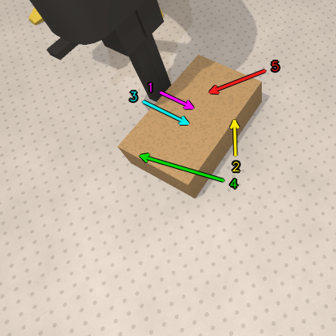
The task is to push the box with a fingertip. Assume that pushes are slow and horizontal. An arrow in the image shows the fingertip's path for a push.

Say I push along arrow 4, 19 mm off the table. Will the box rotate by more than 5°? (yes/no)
yes
